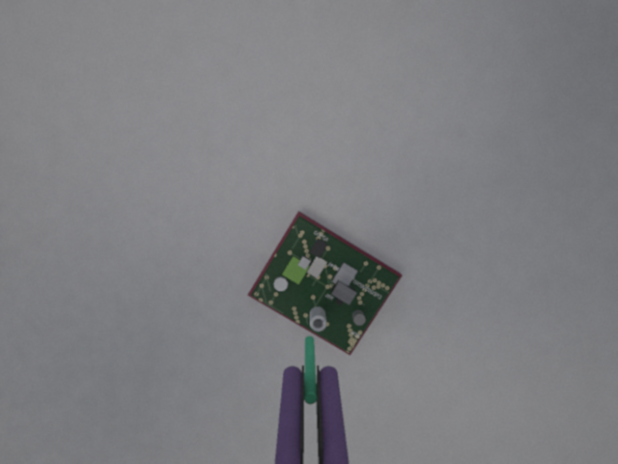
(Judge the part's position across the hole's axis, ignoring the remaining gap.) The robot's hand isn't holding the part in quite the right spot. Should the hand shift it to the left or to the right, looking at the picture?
It should shift it to the right.
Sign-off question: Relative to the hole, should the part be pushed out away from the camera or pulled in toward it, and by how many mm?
In toward the camera, 5.3 mm
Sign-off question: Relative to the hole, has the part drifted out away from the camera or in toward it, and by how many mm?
Out away from the camera, 5.3 mm
